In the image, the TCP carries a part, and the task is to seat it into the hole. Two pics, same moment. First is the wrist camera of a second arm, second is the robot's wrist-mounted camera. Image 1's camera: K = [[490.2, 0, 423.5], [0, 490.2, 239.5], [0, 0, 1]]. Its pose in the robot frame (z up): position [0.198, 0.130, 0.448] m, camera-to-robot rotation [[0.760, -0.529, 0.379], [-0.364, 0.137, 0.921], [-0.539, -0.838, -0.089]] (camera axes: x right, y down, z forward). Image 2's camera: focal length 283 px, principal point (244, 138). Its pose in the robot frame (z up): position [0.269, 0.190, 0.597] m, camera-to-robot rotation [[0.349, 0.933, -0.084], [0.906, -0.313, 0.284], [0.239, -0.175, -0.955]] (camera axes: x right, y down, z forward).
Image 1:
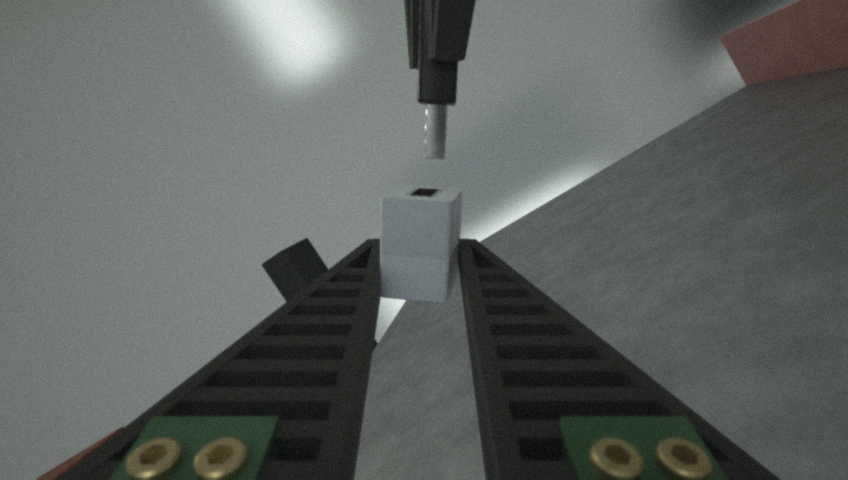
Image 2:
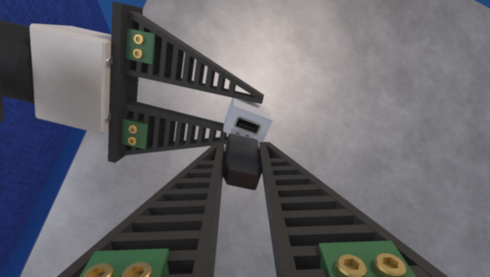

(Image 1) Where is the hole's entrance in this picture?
(424, 192)
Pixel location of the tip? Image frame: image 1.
(435, 157)
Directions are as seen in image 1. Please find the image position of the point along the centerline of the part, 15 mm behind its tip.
(438, 90)
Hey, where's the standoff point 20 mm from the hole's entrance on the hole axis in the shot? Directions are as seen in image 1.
(427, 107)
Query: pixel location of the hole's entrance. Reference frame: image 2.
(247, 125)
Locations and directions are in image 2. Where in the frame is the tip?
(241, 134)
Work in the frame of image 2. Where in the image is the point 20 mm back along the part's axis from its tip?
(241, 150)
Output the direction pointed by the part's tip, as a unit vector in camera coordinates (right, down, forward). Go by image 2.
[-0.03, -0.39, 0.92]
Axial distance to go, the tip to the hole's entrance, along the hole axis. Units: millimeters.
8.8 mm
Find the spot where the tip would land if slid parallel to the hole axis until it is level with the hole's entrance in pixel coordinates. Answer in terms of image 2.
(241, 128)
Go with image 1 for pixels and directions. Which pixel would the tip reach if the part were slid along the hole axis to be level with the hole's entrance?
(434, 194)
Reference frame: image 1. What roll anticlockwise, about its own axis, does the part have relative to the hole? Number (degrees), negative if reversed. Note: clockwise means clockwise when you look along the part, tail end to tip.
7
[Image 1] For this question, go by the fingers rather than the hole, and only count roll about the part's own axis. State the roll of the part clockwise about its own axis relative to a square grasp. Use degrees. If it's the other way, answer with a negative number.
16
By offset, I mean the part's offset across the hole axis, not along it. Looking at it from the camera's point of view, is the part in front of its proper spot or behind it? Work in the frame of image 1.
front
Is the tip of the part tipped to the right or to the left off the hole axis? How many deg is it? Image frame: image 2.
0°
